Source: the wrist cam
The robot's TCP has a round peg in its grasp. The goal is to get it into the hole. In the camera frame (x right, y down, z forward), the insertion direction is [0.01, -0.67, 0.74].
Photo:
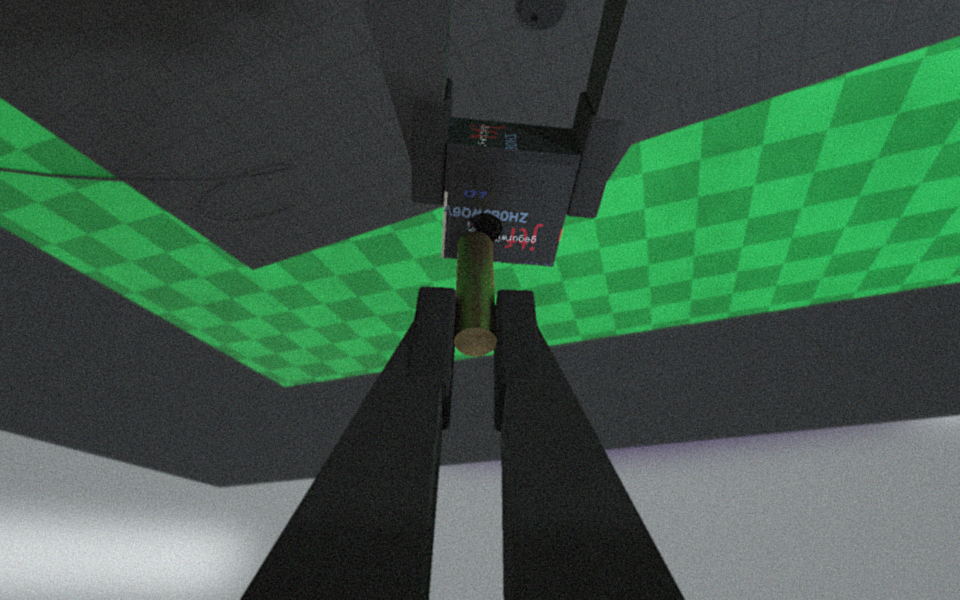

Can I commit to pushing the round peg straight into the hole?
Not yet. Move the round peg 2.2 mm right and 2.9 mm to the near side. Then guide it straight in.
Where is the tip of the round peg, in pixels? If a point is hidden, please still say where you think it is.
(475, 245)
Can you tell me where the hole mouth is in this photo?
(484, 228)
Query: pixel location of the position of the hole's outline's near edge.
(484, 212)
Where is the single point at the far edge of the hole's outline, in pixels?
(484, 243)
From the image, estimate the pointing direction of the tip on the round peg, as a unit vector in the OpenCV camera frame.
[-0.01, -0.69, 0.72]
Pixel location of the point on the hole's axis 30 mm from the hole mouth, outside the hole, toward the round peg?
(483, 315)
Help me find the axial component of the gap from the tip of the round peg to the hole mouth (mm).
3.1 mm
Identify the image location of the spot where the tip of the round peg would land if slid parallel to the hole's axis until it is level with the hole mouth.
(475, 238)
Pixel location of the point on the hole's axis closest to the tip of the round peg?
(484, 235)
